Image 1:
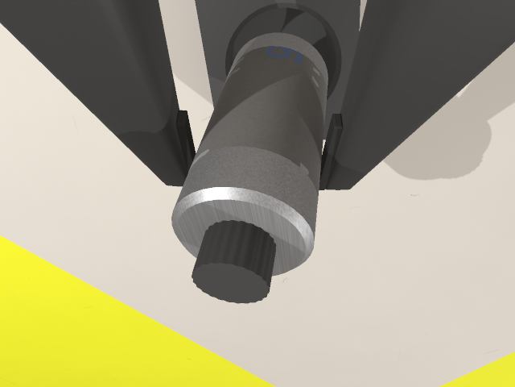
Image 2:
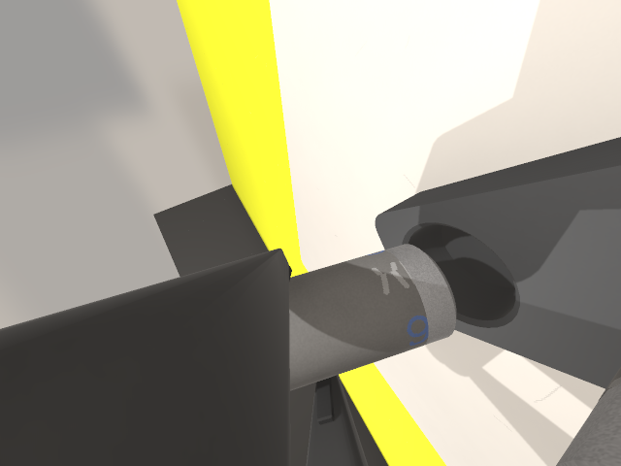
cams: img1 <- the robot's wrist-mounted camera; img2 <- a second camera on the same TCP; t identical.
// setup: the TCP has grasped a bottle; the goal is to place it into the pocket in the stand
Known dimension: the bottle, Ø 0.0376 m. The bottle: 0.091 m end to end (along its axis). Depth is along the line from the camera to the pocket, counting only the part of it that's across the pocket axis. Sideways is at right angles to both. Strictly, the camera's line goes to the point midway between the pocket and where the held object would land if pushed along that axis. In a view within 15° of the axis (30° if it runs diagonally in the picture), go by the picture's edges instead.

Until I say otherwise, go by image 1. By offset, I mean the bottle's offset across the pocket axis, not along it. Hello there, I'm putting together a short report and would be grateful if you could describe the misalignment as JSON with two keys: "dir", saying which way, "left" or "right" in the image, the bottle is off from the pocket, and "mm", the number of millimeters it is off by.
{"dir": "left", "mm": 1.9}
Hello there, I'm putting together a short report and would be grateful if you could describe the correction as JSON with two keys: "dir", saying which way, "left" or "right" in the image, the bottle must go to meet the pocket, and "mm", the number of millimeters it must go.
{"dir": "right", "mm": 1.9}
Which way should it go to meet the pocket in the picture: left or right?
Right
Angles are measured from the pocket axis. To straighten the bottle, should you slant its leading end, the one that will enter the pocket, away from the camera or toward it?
away
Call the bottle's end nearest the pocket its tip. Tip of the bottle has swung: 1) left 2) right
2
